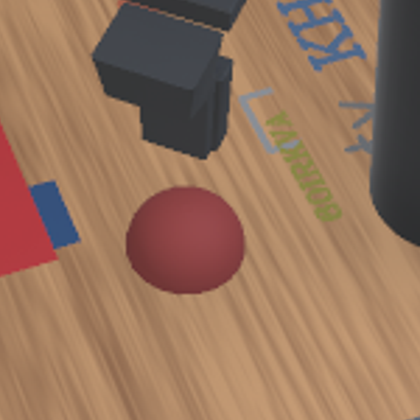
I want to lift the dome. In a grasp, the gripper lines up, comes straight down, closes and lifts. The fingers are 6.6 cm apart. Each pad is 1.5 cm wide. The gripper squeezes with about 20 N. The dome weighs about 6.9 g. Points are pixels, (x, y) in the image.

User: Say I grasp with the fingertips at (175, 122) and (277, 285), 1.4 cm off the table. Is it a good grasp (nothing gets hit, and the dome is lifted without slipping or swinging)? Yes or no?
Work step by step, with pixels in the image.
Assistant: Way in: clear.
The fingers overlap it by 0.3 cm from their tips.
They meet a corner or a slope.
That's too steep for friction to hold.
Answer: No
